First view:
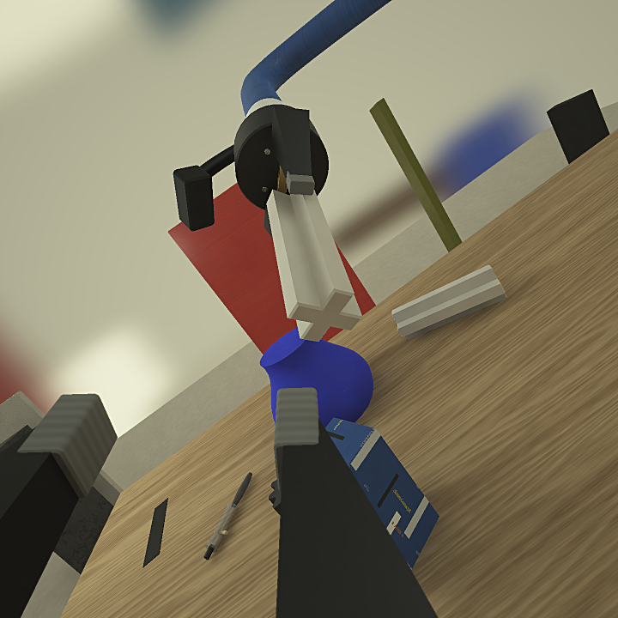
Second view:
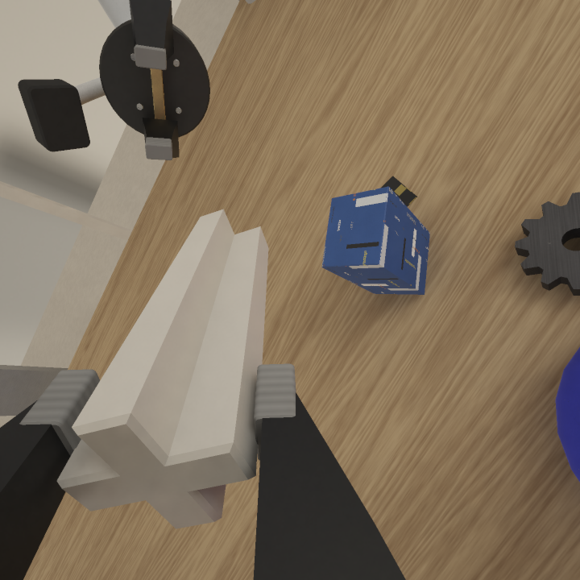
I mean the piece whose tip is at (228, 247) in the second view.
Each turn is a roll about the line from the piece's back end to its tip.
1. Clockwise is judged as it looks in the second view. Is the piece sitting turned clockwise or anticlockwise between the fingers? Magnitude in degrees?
17° anticlockwise
